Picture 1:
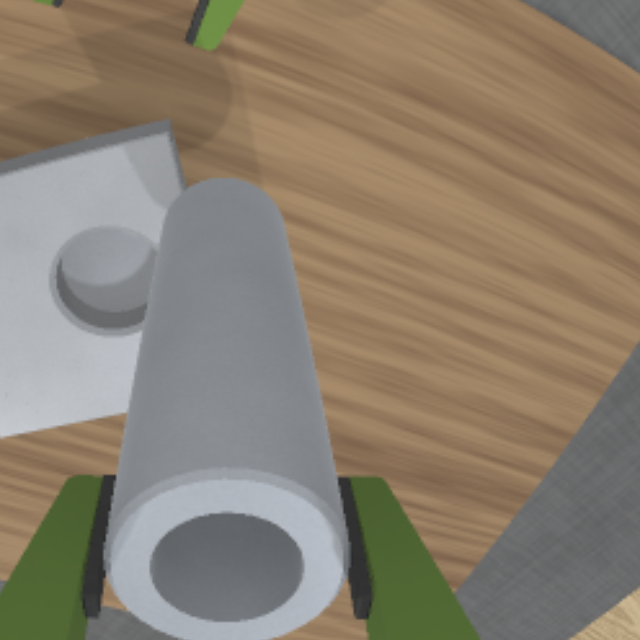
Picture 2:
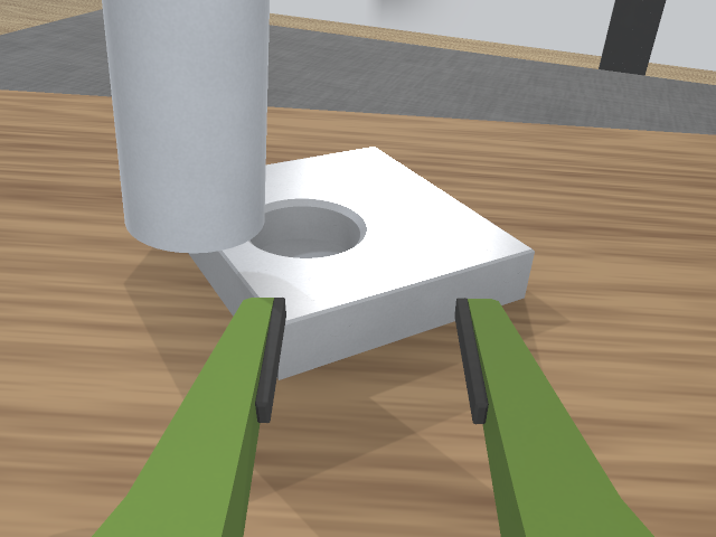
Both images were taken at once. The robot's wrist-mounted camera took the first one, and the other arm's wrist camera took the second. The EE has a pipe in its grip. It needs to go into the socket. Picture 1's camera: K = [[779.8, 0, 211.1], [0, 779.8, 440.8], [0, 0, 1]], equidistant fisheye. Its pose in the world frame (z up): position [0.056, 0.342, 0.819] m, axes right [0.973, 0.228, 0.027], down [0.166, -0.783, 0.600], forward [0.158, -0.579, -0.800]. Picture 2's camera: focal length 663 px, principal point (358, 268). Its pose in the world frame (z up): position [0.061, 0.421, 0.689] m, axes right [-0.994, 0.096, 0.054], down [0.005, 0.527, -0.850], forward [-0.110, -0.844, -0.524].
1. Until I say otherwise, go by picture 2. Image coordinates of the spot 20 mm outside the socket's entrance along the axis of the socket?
(305, 169)
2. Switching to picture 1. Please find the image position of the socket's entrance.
(110, 283)
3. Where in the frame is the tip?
(223, 236)
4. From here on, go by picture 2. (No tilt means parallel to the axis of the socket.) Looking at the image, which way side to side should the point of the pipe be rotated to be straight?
Right
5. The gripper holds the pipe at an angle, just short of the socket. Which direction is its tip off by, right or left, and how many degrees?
Left, 2 degrees
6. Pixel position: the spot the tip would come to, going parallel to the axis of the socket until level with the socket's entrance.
(201, 278)
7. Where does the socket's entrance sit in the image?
(304, 226)
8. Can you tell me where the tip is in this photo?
(196, 217)
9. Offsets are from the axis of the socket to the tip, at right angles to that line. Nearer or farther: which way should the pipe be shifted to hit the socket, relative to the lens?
Farther
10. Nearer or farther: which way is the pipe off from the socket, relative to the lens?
Nearer
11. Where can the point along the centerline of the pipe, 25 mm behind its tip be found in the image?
(192, 128)
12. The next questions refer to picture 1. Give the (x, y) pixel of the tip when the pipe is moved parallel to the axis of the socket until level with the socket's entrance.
(221, 213)
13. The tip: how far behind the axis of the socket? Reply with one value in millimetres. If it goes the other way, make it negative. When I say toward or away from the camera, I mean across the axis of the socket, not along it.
-27
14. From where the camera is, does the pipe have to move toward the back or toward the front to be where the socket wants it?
back
